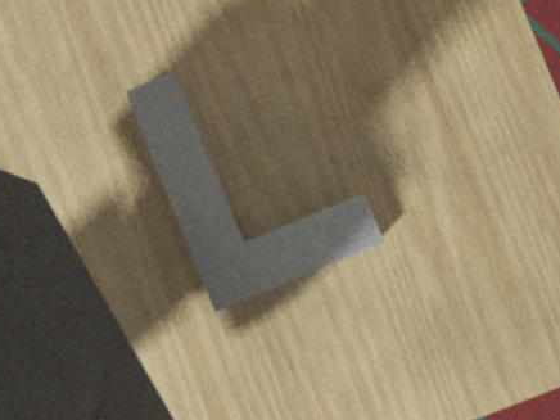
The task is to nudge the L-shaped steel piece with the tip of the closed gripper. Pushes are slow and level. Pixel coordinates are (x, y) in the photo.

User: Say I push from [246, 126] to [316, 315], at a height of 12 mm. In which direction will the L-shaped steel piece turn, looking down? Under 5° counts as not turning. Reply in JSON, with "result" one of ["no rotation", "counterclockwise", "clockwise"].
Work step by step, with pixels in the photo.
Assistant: In the photo, it goes mostly down.
The center of mass is at [236, 210].
The push's line passes right of the center of mass.
Pushing down, right of the center of mass, turns it clockwise.
Answer: {"result": "clockwise"}
